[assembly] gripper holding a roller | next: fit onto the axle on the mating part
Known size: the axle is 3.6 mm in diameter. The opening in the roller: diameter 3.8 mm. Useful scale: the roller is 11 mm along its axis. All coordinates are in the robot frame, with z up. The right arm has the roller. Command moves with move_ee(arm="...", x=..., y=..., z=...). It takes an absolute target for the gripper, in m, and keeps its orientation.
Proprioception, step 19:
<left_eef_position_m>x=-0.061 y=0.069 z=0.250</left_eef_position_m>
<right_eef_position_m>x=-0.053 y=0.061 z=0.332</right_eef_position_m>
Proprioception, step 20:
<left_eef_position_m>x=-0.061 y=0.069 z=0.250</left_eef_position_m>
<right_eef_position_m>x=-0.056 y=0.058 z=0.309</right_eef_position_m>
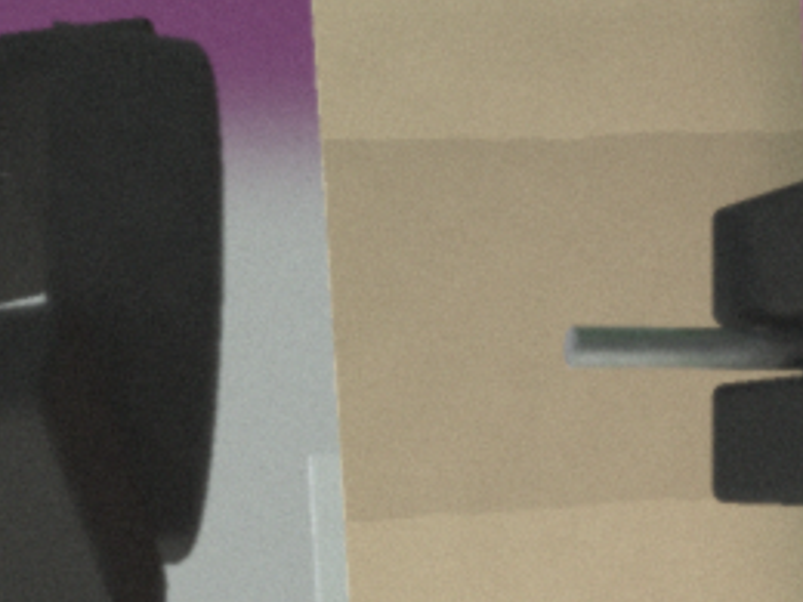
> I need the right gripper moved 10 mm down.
move_ee(arm="right", x=-0.056, y=0.058, z=0.299)
